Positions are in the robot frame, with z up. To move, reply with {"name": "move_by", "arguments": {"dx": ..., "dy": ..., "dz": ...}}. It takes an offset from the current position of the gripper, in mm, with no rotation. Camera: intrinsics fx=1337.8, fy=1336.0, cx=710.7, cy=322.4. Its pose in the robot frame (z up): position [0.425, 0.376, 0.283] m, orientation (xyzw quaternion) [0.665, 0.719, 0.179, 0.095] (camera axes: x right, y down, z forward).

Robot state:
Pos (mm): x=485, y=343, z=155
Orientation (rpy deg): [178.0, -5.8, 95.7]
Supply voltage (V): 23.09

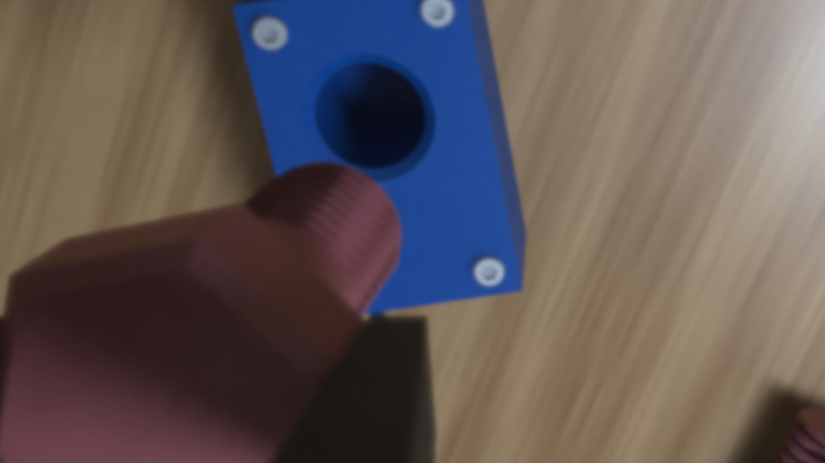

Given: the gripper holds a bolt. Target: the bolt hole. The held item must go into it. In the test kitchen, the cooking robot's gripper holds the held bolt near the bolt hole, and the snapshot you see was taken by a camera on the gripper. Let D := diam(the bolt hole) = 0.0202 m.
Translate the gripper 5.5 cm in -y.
{"name": "move_by", "arguments": {"dx": 0, "dy": -55, "dz": 0}}

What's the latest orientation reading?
[178.0, -5.8, 95.7]

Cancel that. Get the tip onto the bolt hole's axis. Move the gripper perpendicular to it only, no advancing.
{"name": "move_by", "arguments": {"dx": 3, "dy": -5, "dz": 0}}
